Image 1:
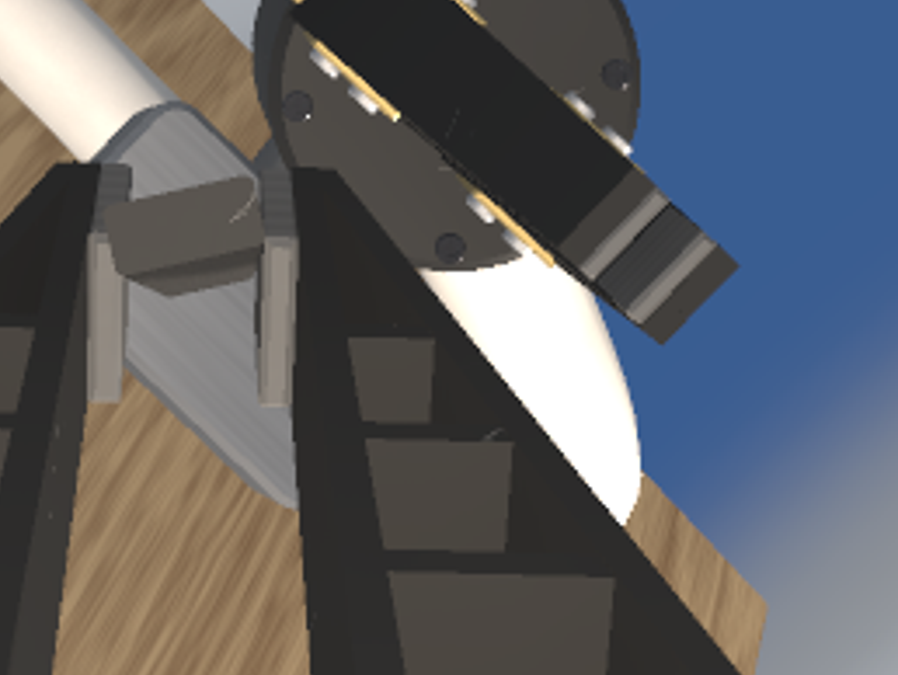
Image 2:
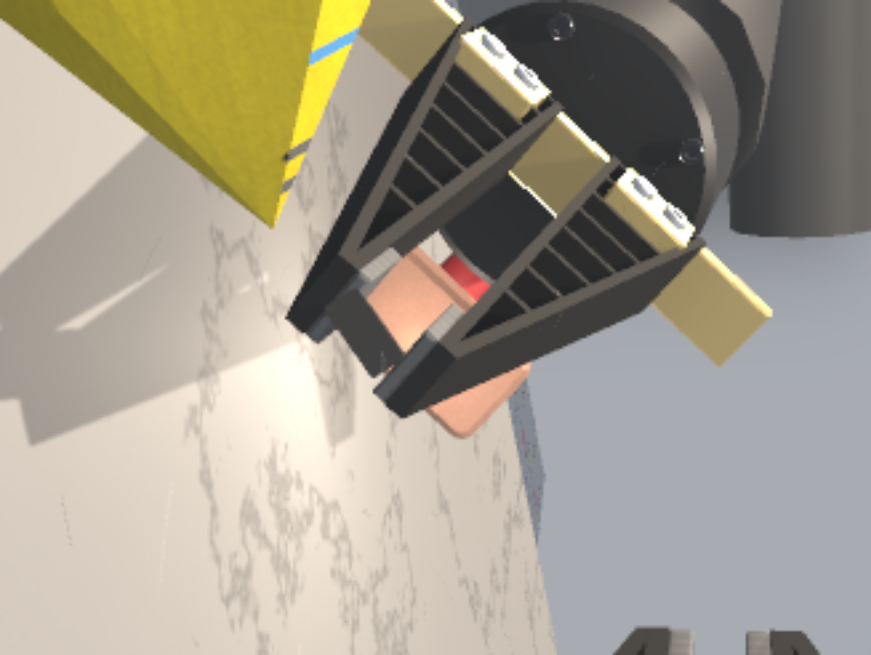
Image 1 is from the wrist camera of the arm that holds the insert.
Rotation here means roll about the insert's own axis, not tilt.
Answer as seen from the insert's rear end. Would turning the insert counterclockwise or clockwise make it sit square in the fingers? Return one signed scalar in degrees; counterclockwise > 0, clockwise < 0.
-14
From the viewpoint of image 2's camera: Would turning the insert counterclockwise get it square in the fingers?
Yes
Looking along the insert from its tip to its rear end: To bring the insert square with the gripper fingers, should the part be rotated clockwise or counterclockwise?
Counterclockwise
